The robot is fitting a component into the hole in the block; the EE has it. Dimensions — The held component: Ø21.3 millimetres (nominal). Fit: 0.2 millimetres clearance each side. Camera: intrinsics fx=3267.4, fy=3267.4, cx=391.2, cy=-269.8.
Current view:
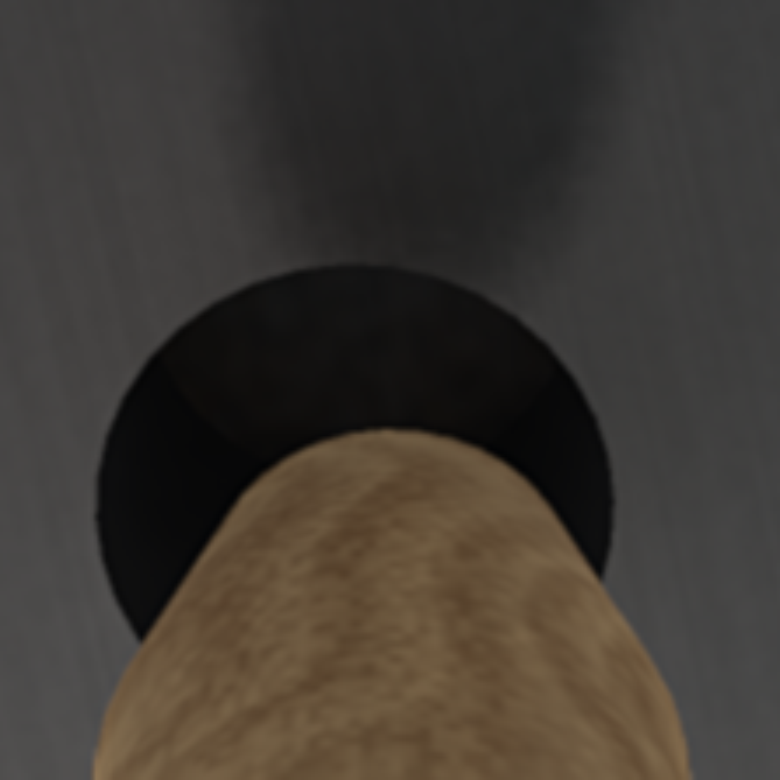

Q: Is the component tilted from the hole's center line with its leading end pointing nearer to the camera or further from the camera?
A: Nearer
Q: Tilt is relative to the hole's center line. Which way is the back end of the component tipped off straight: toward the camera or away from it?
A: The back end is tipped away from the camera.
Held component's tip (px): (391, 595)
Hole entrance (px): (354, 510)
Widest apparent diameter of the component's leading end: 369 px
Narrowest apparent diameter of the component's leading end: 321 px
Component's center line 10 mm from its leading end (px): (391, 746)
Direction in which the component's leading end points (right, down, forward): [0.00, -0.30, 0.95]
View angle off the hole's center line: 25°
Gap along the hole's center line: 7.9 mm
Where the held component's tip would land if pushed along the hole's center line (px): (391, 509)
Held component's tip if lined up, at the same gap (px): (352, 596)
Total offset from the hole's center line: 1.5 mm
